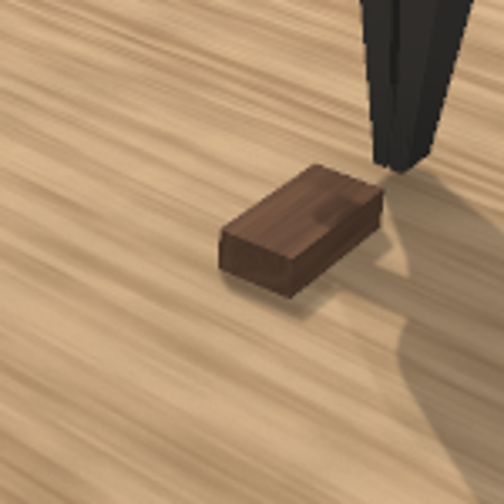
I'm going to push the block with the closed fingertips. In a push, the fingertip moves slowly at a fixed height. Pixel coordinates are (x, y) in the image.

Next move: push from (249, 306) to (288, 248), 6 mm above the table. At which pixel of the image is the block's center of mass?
(303, 228)

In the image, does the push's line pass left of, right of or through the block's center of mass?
Through it

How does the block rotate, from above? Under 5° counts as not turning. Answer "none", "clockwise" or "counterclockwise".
none
